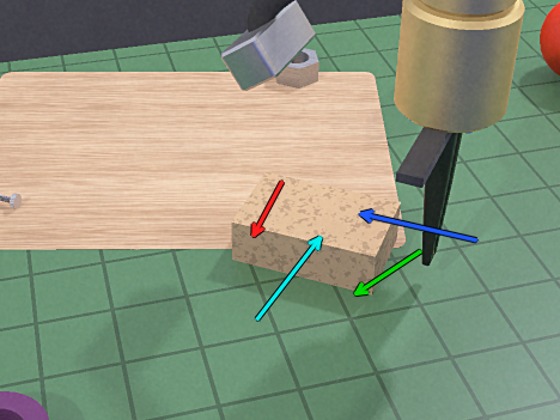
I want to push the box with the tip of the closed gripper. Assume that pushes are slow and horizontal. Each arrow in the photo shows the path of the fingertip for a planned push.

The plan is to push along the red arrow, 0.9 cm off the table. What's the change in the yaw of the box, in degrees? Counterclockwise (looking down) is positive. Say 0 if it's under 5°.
39

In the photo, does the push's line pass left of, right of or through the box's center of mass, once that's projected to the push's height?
Left of it

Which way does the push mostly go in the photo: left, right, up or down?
down

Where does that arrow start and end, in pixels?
From [281, 182] to [253, 234]
